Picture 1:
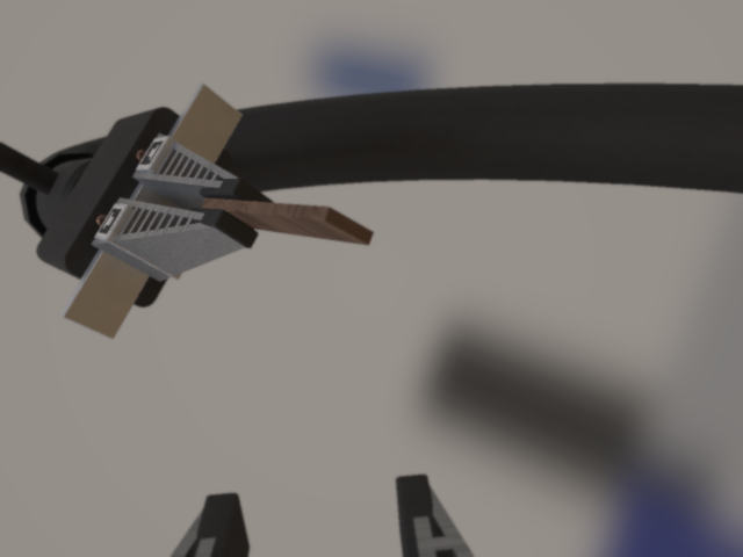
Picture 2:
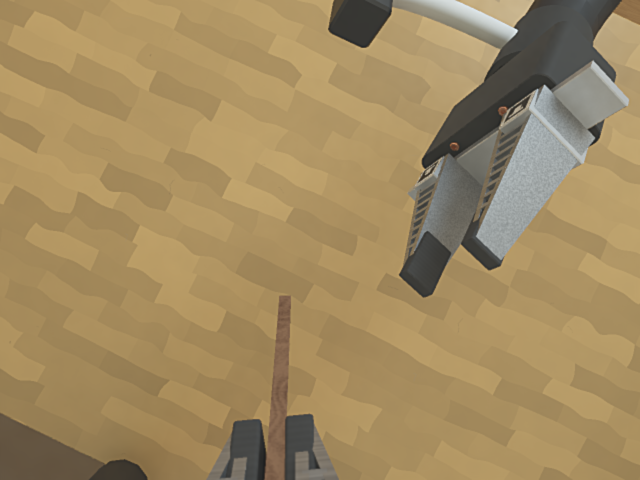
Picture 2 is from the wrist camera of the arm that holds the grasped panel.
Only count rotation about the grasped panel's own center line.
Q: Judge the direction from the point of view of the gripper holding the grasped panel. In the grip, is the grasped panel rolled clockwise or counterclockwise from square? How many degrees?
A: clockwise, 7°
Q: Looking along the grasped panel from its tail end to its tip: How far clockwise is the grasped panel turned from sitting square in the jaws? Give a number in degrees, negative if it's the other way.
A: 7
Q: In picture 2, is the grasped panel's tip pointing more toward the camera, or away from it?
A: away
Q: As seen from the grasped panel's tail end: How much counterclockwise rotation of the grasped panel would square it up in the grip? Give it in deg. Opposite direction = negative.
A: 7
